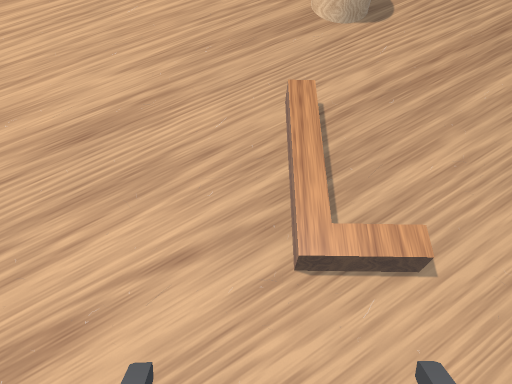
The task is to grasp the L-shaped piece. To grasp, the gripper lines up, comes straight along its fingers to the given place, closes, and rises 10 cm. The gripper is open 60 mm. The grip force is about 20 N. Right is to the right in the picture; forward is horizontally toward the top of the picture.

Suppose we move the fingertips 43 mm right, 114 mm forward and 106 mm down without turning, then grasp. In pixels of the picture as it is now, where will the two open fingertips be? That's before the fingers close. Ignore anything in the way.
(282, 195) and (379, 196)

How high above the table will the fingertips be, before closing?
4 mm

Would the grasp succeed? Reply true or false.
true

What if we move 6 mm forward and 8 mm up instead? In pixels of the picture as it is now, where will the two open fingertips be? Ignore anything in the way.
(150, 331) and (423, 330)
